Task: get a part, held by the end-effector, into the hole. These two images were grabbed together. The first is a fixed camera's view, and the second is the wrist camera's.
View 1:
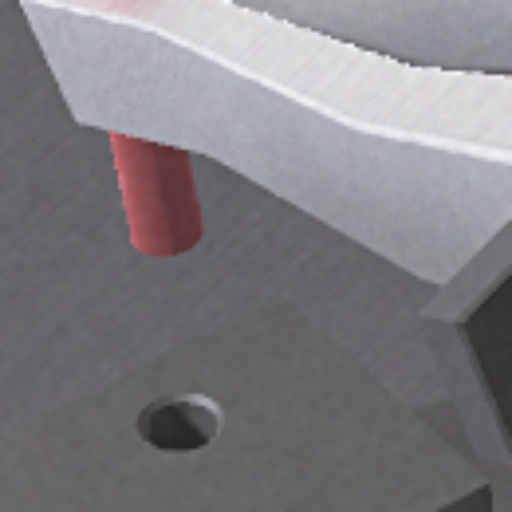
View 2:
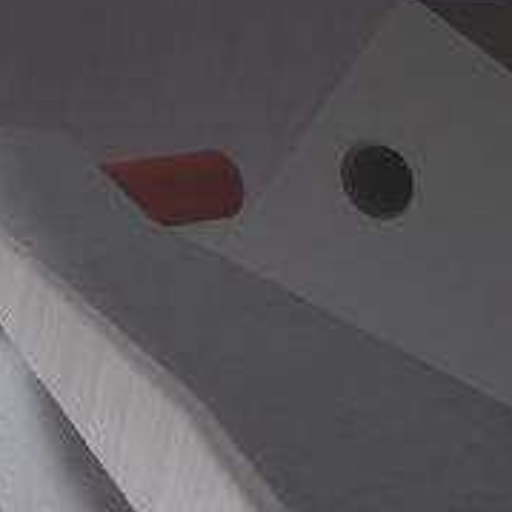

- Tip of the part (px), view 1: (167, 231)
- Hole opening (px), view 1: (180, 422)
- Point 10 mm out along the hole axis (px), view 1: (173, 360)
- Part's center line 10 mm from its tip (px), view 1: (154, 169)
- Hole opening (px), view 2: (376, 179)
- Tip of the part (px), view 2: (216, 183)
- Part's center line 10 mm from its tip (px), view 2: (153, 192)
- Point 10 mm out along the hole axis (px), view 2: (323, 181)
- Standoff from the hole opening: 30.1 mm
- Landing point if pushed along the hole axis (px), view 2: (384, 177)
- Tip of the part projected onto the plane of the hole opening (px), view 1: (190, 421)
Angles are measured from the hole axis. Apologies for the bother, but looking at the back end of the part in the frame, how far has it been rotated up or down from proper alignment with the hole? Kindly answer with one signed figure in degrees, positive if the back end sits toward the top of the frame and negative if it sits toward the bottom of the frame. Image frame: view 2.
-4.3°
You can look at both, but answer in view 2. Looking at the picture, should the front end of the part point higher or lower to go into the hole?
lower
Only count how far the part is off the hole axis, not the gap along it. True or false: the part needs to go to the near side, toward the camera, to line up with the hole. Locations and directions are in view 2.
False
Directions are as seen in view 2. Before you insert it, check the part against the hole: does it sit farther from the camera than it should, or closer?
Closer
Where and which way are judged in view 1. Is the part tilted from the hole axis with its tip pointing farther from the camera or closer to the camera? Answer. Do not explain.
Farther
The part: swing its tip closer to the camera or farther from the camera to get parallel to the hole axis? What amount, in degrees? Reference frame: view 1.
3.5° closer
